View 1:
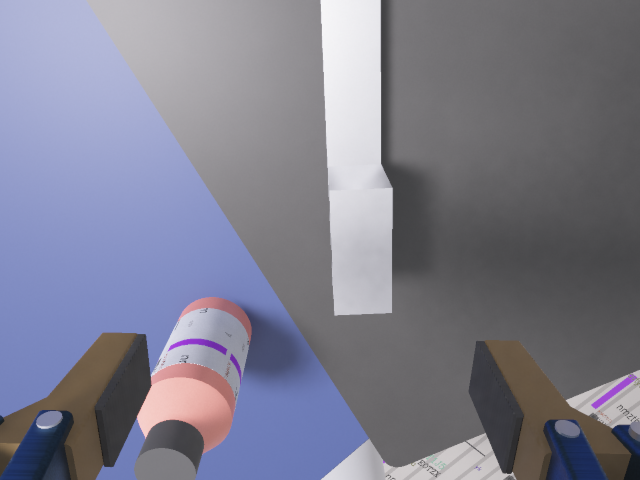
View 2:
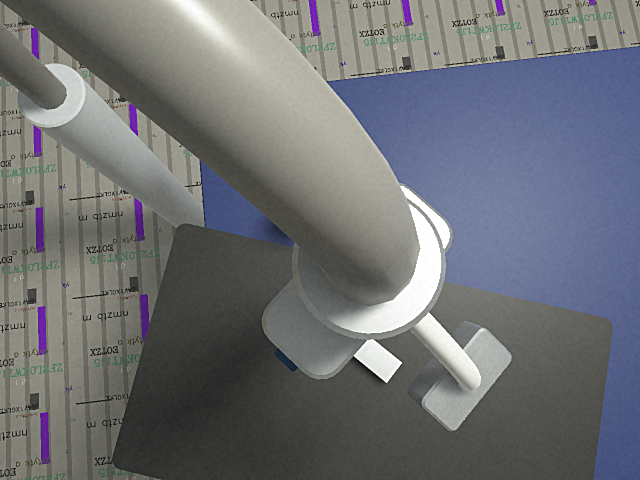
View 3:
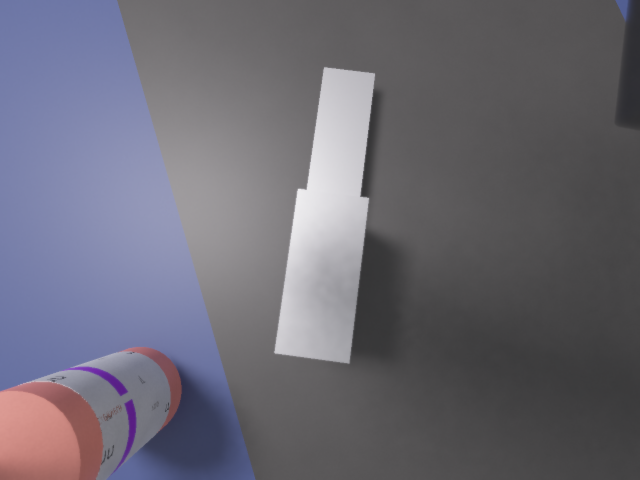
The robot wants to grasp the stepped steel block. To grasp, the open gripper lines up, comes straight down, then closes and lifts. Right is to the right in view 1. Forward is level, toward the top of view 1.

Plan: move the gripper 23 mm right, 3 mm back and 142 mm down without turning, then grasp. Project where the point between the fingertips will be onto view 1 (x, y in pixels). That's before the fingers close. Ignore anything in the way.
(358, 209)

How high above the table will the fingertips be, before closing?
44 mm

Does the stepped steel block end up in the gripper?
Yes.

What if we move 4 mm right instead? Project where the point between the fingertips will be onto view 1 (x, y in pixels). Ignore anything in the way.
(325, 363)

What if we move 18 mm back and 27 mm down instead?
(312, 360)
